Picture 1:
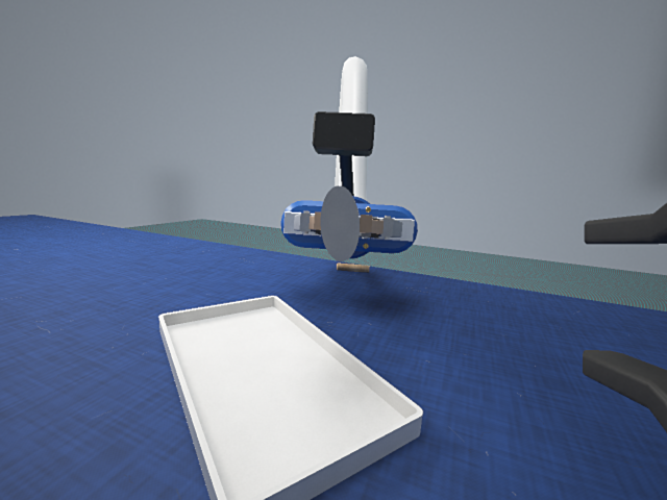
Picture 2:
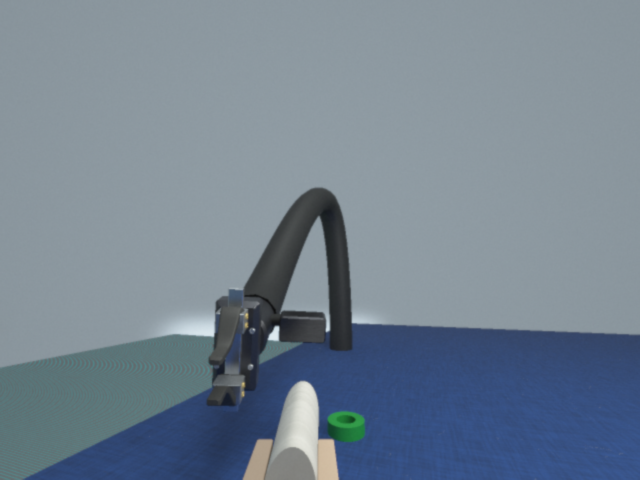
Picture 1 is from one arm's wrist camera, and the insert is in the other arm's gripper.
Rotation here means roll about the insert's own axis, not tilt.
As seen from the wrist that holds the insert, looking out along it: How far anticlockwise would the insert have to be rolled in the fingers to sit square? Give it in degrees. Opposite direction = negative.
6.2
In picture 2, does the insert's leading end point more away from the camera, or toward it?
away
